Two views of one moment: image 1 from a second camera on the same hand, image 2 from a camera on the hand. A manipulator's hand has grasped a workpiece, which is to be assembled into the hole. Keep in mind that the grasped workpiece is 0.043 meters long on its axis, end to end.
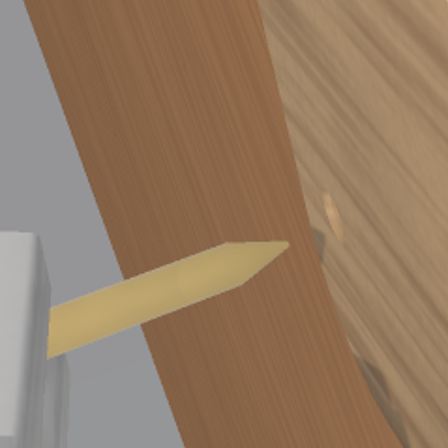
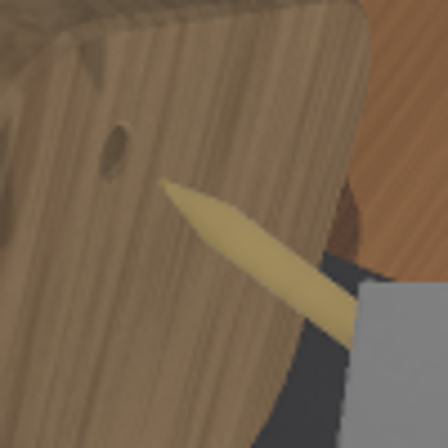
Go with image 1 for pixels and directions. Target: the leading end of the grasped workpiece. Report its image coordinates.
(287, 243)
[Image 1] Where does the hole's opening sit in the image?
(333, 216)
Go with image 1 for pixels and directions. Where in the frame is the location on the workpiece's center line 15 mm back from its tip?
(85, 319)
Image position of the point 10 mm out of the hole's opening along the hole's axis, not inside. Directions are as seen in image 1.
(186, 267)
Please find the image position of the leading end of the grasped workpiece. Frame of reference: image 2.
(160, 180)
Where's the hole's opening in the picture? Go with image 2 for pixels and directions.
(117, 151)
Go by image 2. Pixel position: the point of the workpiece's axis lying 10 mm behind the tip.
(293, 279)
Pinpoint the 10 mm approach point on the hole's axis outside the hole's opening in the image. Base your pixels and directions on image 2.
(260, 210)
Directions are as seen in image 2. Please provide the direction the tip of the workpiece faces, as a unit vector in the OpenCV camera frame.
[-0.79, -0.60, -0.13]
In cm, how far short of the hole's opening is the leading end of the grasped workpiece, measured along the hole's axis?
0.34 cm
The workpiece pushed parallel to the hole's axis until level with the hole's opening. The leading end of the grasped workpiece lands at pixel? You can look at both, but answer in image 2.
(112, 160)
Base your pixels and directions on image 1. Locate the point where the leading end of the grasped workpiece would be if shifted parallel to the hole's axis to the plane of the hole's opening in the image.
(337, 226)
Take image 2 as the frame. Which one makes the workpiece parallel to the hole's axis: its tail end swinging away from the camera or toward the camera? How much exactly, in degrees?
toward, 16 deg
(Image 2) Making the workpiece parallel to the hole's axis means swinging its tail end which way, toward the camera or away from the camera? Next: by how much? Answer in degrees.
toward, 16 deg
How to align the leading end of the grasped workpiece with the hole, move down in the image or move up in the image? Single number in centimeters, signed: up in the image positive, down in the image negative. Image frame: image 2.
+0.07
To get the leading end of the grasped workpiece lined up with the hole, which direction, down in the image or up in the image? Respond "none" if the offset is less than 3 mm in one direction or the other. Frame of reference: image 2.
none
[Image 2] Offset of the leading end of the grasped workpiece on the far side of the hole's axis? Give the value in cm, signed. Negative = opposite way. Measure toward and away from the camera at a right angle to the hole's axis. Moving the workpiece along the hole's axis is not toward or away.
-0.03
